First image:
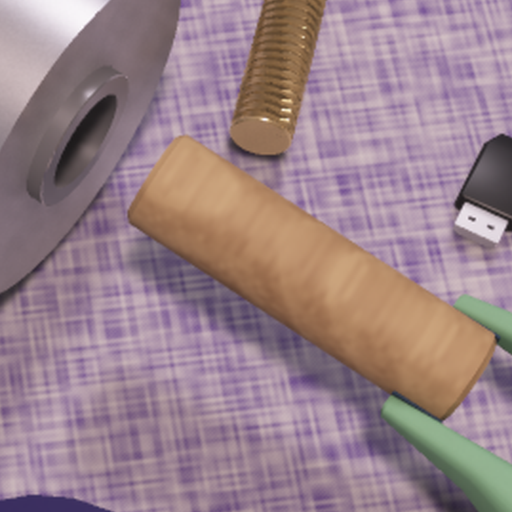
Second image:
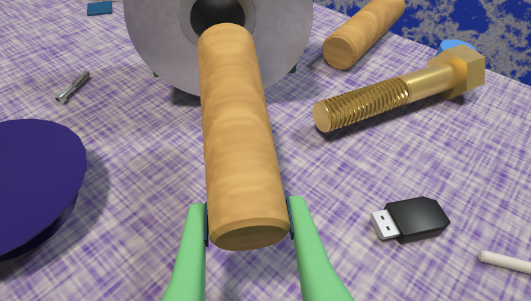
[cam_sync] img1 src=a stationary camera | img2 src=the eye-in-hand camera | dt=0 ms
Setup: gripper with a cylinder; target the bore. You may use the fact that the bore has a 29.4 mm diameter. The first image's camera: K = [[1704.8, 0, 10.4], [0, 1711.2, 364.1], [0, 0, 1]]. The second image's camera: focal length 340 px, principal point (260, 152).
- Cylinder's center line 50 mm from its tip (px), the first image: (308, 277)
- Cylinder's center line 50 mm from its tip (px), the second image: (236, 123)
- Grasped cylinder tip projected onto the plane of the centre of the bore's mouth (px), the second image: (225, 25)
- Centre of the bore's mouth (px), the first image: (85, 141)
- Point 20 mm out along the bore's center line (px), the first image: (146, 179)

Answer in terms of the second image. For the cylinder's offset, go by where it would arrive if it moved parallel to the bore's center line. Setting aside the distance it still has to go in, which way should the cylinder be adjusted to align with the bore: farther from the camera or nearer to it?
Nearer

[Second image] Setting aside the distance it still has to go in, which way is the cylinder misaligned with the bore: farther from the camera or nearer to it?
Farther
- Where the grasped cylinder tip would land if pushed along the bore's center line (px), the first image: (93, 138)

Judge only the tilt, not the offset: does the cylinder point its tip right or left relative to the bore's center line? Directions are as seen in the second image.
Left

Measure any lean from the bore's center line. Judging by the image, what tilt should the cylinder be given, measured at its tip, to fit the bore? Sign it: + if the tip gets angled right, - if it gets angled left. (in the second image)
3.8°
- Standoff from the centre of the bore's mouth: 1.96 cm
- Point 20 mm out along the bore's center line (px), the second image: (218, 39)
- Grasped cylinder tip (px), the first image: (152, 175)

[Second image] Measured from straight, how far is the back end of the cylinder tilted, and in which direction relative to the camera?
8.6°, away from the camera
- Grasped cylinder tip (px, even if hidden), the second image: (225, 45)
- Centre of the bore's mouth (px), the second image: (217, 20)

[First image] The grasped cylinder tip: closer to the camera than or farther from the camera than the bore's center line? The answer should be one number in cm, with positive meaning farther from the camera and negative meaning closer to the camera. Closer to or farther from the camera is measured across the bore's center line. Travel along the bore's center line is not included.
0.46

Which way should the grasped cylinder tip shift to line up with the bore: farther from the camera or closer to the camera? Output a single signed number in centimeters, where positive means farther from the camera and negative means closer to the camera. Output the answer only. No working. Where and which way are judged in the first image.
-0.46
